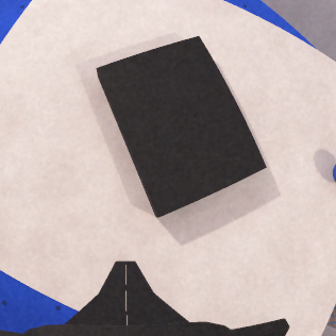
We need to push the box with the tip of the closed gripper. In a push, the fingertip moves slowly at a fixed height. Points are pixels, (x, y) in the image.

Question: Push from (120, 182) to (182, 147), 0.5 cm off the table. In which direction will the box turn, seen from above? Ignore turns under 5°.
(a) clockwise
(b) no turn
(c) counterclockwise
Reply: c
